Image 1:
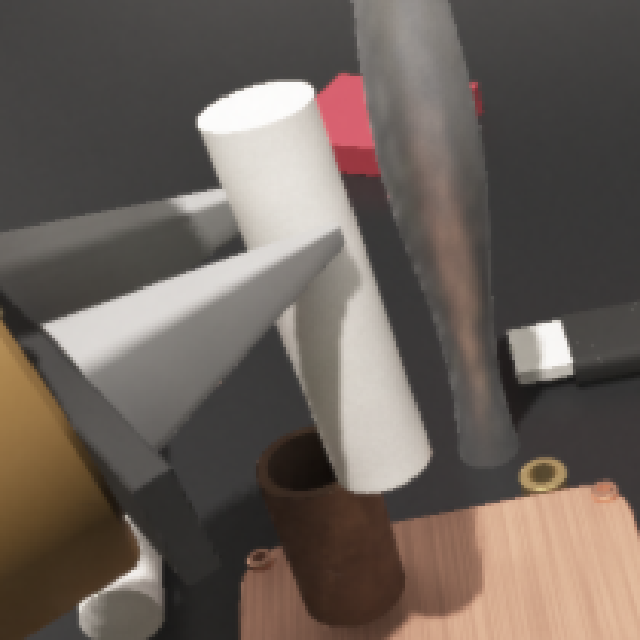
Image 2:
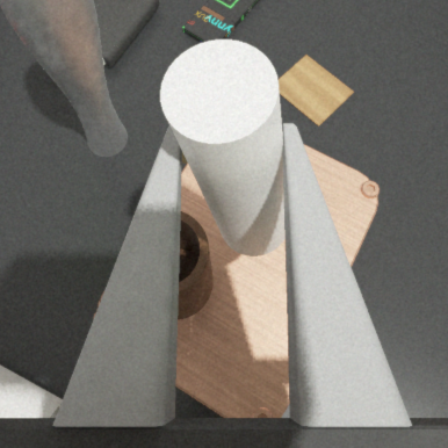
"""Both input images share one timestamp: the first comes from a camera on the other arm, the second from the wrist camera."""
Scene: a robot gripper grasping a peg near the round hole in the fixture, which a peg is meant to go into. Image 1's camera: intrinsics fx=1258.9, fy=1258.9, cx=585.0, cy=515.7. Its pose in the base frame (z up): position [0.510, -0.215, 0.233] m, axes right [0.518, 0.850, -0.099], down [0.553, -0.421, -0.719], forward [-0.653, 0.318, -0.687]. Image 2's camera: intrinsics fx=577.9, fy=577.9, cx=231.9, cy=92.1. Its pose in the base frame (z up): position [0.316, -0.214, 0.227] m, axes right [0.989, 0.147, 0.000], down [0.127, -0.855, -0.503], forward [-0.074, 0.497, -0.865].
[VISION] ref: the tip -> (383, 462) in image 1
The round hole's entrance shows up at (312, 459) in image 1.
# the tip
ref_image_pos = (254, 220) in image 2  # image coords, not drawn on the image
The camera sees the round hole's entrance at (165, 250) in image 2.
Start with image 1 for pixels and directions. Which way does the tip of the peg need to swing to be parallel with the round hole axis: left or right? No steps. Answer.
Left
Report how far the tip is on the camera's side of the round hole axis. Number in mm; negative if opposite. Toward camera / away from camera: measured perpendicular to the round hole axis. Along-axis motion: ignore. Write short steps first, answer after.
Image 1: tip at (383, 462), round hole at (312, 459)
Image 2: tip at (254, 220), round hole at (165, 250)
Let g be the gap along the axis, d the offset away from image 1's camera, and s the offset to the right in image 1
s ≈ 14.1 mm
In image 1 it looks -4.7 mm out along the axis: 0.79 g + 0.62 d - 0.02 s = -4.7
In image 2 it looks 25.6 mm across the axis (right is positive): -0.71 d + 0.7 s = 25.6
Solving: g = 11.8 mm, d = -22.2 mm
Final answer: 22.2
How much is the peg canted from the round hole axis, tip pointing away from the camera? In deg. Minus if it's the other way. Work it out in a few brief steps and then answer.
Tip at (383, 462)
50 mm back along its center line: (304, 242)
If it were straight, that would be at (324, 249)
The difference has a component of 13.8 px farther from the camera
At about 2.86 px/mm, that's 13.8 / 2.86 = 4.8 mm
Its top leans asin(4.8 / 50) = 6° that way, so its tip points closer to the camera
Final answer: -6
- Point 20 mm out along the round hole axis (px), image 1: (288, 388)
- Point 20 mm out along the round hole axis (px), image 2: (158, 230)
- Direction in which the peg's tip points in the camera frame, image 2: [0.11, 0.48, 0.87]
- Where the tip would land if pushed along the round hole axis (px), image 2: (252, 232)
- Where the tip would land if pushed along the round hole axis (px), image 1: (395, 503)
